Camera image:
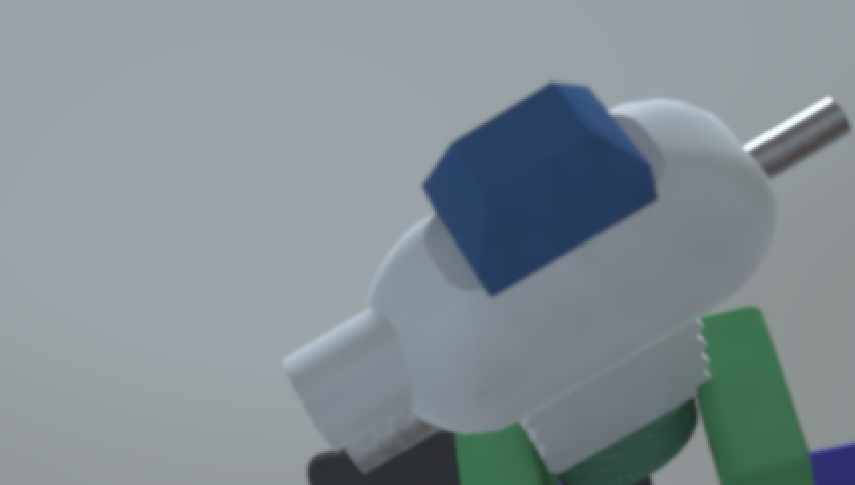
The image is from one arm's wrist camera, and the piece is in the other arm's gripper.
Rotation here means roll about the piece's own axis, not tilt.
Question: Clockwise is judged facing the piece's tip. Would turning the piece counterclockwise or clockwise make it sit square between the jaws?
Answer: clockwise
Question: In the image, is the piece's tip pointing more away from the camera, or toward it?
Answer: toward
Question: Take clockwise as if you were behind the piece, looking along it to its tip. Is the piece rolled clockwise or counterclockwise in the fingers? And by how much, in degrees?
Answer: clockwise, 19°
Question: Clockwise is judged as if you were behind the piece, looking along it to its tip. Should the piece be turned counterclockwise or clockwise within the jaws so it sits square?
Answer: counterclockwise
